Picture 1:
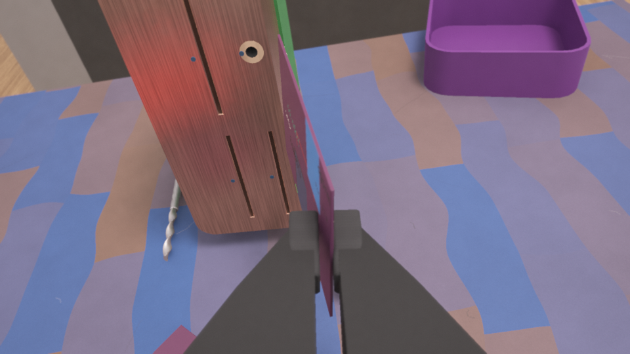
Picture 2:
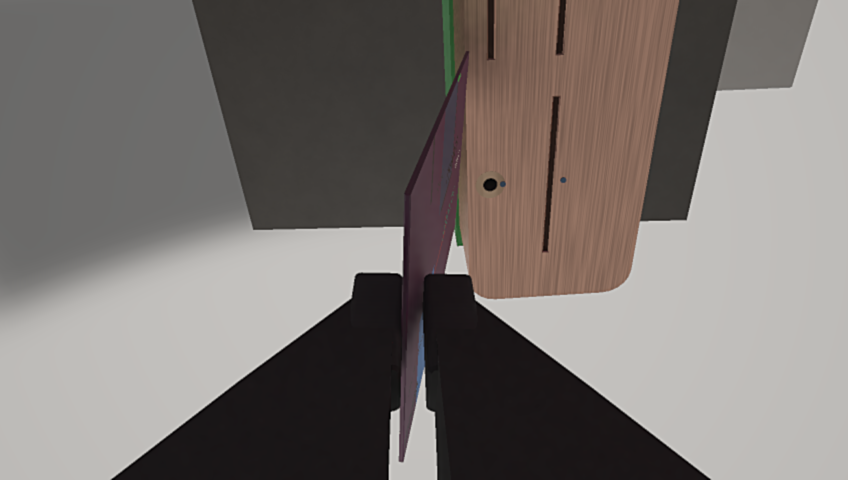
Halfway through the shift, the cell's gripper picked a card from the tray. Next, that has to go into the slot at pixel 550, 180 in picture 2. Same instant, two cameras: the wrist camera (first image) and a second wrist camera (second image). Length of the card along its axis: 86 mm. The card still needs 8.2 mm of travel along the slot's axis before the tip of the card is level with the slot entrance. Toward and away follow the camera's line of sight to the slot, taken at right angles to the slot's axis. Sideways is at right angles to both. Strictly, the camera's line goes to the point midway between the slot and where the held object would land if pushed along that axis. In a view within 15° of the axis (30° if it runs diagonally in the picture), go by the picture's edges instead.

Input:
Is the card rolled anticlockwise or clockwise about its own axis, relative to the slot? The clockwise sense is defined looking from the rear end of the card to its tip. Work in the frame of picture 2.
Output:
clockwise

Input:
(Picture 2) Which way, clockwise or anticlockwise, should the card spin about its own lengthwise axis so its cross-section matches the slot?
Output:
anticlockwise

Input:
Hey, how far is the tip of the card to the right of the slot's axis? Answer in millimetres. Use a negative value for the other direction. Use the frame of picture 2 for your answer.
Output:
-21.0

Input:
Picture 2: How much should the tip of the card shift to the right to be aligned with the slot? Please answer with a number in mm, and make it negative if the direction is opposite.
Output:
+21.0

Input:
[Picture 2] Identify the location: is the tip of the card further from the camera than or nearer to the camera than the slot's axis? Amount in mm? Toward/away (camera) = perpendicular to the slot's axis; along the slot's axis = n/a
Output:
nearer, 27.2 mm

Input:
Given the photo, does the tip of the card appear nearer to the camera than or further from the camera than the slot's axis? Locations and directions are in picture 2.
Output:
nearer
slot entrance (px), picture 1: (203, 57)
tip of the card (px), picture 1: (283, 97)
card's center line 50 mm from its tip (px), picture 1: (306, 176)
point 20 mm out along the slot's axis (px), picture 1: (194, 84)
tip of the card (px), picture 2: (460, 146)
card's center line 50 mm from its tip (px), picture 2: (436, 232)
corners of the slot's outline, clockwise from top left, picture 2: (553, 99), (559, 98), (548, 250), (543, 250)
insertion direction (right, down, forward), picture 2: [-0.02, -0.51, 0.86]
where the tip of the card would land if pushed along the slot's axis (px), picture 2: (457, 136)
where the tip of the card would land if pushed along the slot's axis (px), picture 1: (283, 86)
